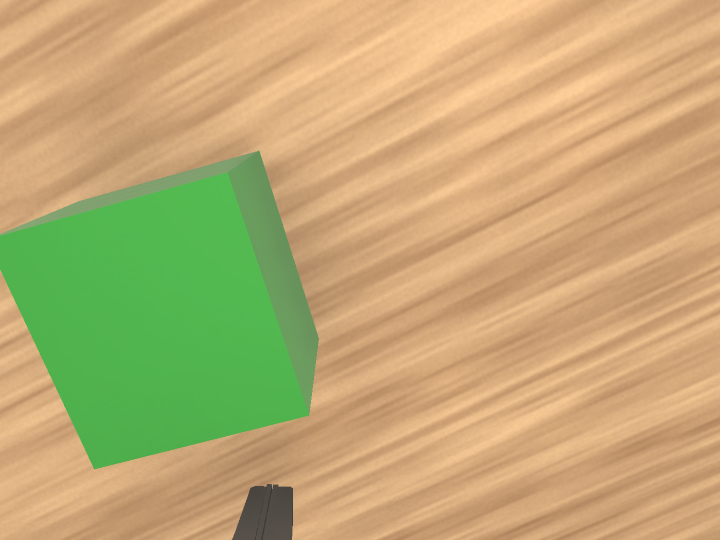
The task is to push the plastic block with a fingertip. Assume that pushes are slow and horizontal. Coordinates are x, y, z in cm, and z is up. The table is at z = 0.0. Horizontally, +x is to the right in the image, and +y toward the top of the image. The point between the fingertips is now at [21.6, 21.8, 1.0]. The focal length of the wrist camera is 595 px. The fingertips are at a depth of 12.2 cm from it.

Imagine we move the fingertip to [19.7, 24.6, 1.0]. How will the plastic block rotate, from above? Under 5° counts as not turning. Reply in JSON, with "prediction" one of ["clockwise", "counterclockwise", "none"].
{"prediction": "clockwise"}
